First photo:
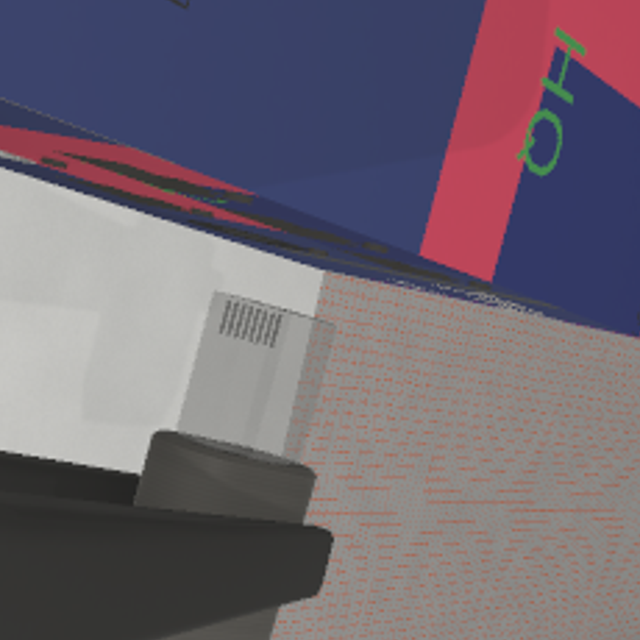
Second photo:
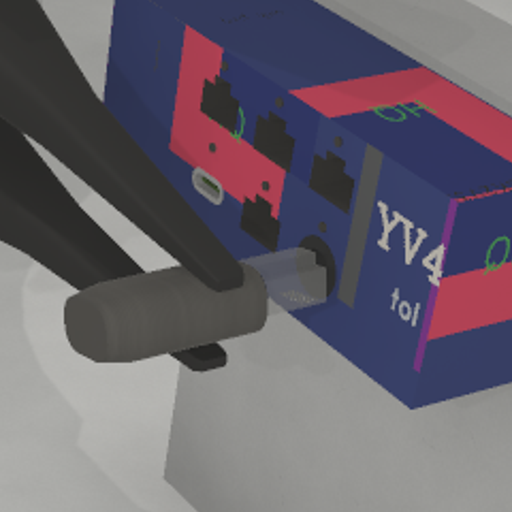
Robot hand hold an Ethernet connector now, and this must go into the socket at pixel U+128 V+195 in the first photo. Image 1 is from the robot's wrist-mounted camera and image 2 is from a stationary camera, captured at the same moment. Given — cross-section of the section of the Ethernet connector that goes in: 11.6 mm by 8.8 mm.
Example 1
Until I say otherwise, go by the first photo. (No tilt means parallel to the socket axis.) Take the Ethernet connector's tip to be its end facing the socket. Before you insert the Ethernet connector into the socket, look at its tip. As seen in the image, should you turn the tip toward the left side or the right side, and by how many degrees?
The left side, 2 degrees

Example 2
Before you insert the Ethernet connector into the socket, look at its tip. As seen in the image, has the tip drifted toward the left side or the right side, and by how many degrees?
The right side, 2 degrees

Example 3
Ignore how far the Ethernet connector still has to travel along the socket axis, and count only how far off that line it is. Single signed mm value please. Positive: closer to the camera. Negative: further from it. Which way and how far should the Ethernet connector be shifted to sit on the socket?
17.3

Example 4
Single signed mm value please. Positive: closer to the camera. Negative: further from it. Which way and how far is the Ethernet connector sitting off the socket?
-17.3

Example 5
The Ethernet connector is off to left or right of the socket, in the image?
Right
